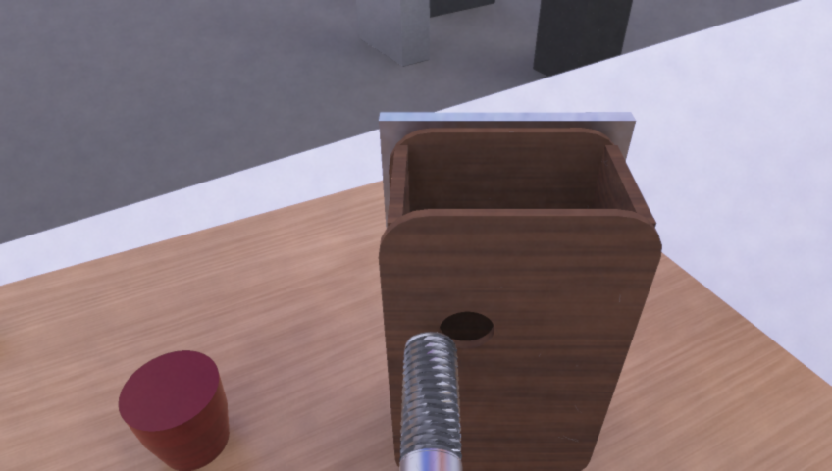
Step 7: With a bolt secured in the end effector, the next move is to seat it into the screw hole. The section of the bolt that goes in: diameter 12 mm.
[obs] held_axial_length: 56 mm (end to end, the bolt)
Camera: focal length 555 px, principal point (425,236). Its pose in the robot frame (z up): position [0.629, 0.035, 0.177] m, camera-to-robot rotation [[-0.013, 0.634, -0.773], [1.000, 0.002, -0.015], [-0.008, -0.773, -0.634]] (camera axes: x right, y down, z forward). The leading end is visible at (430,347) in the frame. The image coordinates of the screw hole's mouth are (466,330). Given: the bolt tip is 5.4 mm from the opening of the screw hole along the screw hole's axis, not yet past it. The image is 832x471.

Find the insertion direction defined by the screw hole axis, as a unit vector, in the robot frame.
[-1.00, 0.00, 0.00]
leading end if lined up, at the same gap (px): (467,348)
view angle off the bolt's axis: 51°
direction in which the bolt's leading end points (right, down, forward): [0.00, -0.63, 0.78]
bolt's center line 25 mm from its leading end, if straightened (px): (429,452)

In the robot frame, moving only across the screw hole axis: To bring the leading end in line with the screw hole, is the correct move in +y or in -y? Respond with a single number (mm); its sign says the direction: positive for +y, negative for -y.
8
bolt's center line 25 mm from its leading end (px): (430,452)

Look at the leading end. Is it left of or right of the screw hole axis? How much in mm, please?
left, 8 mm

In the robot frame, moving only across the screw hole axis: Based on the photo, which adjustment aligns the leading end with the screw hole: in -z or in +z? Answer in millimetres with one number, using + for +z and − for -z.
0

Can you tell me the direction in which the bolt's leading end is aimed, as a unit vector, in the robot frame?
[-1.00, -0.01, 0.00]
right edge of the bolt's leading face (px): (456,347)
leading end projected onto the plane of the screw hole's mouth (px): (430,329)
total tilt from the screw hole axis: 0°
